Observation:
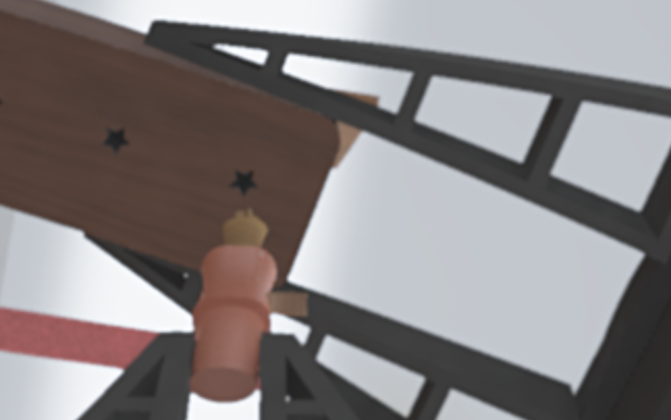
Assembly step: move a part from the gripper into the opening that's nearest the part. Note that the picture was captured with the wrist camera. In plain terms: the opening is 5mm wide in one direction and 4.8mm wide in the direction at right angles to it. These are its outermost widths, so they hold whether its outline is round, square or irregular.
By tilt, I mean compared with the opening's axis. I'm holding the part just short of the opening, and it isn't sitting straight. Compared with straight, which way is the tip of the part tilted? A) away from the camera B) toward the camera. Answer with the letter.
B
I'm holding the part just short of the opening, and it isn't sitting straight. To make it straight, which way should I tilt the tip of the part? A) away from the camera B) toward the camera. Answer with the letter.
A
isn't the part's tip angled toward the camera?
yes
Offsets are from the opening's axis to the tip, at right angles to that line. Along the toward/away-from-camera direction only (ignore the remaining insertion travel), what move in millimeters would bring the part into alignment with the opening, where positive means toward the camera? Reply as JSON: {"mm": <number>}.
{"mm": 3.0}
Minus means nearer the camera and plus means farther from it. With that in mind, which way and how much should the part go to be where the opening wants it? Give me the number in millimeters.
-3.0 mm
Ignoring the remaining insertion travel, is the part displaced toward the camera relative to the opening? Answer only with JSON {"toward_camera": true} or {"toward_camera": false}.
{"toward_camera": false}
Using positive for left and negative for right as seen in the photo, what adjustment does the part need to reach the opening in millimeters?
+1.0 mm
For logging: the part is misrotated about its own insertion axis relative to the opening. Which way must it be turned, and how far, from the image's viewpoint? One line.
clockwise 19 degrees
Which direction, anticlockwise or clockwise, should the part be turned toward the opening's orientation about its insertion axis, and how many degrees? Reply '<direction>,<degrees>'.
clockwise,19
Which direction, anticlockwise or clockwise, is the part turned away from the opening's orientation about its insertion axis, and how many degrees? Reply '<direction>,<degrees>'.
anticlockwise,19
